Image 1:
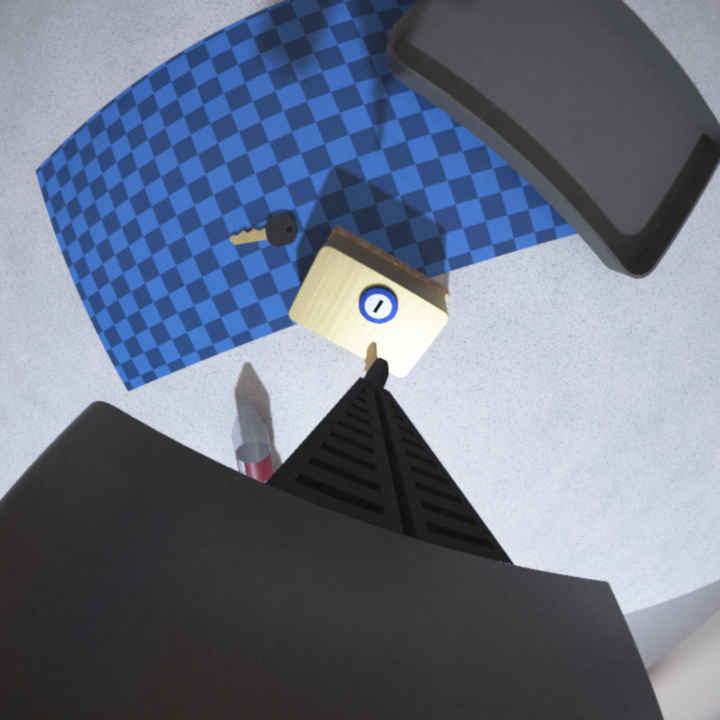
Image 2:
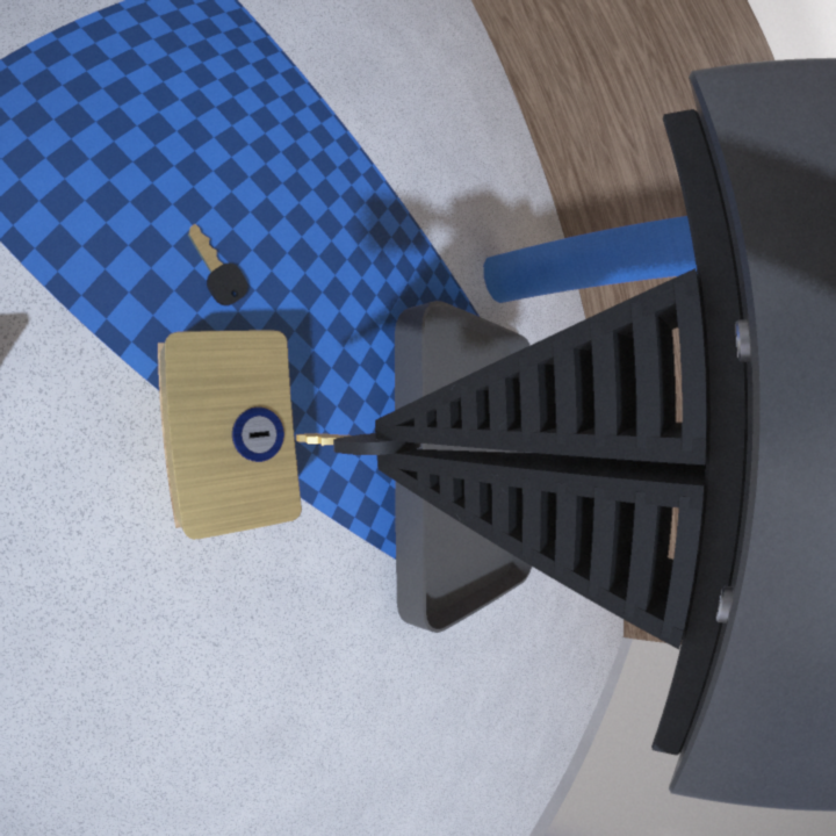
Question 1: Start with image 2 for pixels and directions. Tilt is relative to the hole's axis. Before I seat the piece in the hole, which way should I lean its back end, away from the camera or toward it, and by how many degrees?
Toward the camera, by 11 degrees.
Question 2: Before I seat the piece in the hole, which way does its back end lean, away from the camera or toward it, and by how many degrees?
Away from the camera, by 11 degrees.
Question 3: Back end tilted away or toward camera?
away
